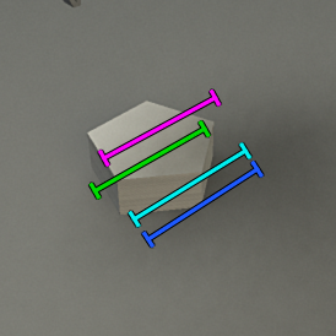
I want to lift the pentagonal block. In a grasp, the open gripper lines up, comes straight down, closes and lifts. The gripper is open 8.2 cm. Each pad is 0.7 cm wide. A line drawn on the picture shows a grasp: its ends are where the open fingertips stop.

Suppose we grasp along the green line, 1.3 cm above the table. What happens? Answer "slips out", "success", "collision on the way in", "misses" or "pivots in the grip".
success
